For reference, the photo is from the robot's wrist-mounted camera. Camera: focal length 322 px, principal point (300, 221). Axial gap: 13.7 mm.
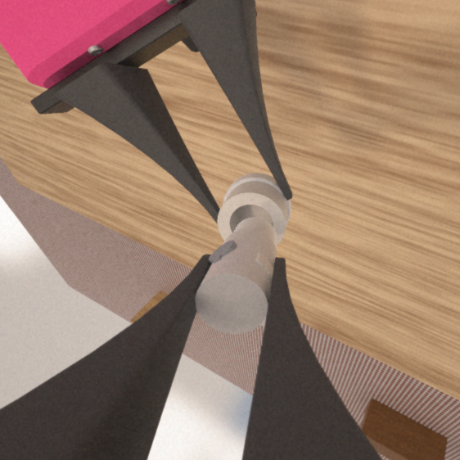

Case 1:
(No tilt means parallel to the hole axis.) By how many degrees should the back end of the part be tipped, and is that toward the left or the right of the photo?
2°, toward the right.

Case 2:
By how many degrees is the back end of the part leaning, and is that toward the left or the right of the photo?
2°, toward the left.

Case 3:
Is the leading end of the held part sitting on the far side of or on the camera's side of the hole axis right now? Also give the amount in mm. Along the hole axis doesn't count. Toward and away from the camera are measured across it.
2.7 mm to the camera's side

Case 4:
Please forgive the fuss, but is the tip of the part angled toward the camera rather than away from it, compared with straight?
No

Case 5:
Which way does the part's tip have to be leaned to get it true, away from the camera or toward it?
Toward

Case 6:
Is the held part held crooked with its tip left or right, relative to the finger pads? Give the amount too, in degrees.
1° right

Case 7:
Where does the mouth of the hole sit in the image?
(251, 224)

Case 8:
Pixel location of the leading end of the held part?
(255, 236)

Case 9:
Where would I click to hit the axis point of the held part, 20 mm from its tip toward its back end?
(246, 262)

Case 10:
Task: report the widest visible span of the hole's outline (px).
44

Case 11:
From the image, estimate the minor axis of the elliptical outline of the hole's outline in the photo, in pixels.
39

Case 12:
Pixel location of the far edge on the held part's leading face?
(250, 253)

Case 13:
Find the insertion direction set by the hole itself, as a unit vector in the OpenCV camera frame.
[0.00, -0.42, 0.91]

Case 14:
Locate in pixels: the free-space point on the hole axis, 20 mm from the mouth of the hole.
(243, 248)

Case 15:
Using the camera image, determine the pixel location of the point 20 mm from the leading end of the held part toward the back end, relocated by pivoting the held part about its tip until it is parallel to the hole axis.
(247, 264)

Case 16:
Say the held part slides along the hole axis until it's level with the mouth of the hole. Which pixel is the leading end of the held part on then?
(259, 221)
